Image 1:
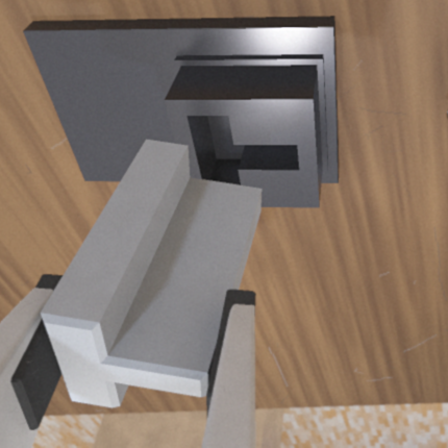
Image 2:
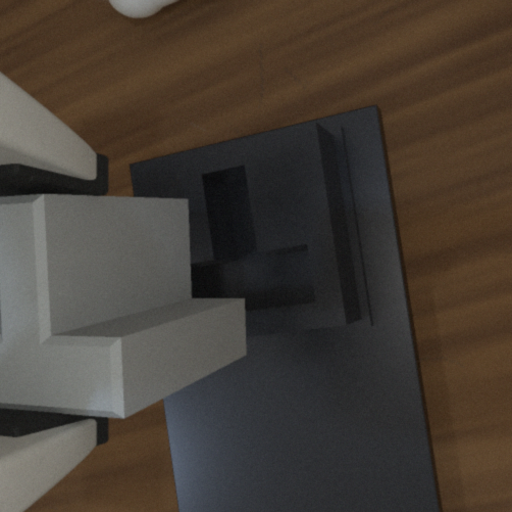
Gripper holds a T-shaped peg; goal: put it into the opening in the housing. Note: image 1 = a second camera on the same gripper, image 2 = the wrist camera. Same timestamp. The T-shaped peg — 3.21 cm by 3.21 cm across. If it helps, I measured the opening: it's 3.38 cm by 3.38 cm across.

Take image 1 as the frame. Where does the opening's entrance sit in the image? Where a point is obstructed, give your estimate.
(247, 157)
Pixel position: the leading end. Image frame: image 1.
(207, 188)
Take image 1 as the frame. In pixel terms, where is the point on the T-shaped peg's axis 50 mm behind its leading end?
(143, 343)
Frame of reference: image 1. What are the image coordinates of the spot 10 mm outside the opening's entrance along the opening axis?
(242, 178)
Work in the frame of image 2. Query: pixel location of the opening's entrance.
(233, 240)
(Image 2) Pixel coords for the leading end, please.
(173, 276)
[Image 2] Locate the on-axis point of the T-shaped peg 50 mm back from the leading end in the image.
(46, 300)
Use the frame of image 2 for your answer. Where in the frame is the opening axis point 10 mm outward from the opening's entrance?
(219, 239)
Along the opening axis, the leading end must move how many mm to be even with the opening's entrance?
23 mm
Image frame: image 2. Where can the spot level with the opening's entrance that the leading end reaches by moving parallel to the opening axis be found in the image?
(209, 275)
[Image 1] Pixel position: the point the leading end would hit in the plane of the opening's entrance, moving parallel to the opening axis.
(222, 140)
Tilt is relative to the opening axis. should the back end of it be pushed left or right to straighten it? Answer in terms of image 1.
right
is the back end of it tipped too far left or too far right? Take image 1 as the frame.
left
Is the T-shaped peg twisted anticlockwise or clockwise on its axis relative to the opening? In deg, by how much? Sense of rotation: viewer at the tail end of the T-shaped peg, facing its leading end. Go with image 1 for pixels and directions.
clockwise, 8°
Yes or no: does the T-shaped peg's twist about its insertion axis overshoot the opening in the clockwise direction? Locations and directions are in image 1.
Yes
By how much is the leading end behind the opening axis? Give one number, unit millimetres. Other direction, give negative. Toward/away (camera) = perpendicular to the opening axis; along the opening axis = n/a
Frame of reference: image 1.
-4
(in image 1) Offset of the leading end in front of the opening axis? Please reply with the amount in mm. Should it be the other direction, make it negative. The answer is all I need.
4
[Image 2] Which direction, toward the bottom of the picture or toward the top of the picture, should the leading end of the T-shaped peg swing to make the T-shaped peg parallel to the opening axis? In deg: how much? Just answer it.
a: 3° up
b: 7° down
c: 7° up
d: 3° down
d
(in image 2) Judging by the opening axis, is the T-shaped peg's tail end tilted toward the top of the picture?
no
